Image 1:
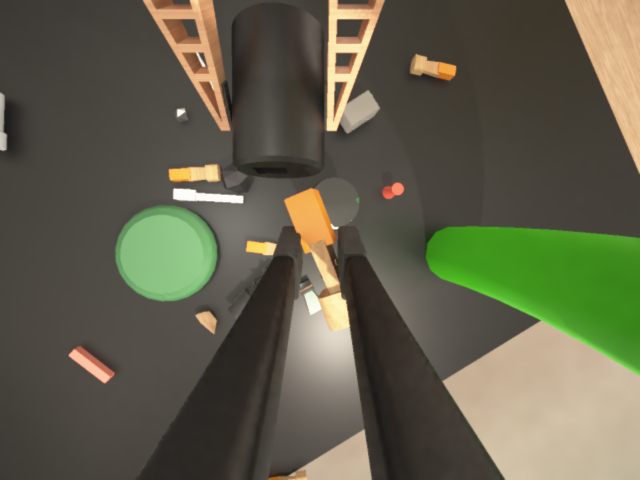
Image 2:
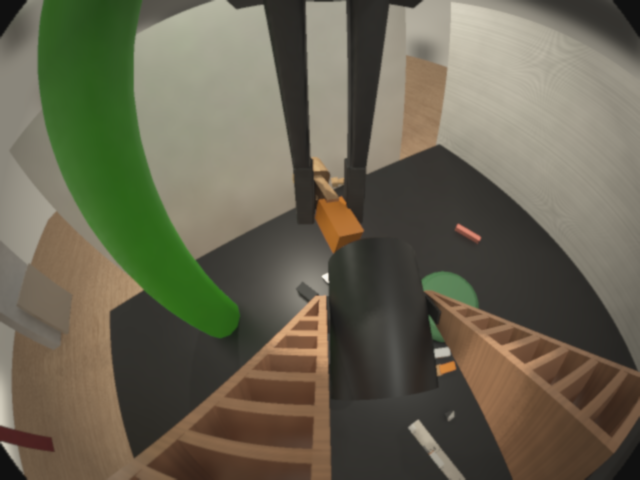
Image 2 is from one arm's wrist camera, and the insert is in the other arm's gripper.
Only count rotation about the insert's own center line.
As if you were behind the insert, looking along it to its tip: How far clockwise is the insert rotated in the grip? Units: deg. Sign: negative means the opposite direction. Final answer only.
-11
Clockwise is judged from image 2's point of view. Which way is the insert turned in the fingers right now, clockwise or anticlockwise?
Clockwise
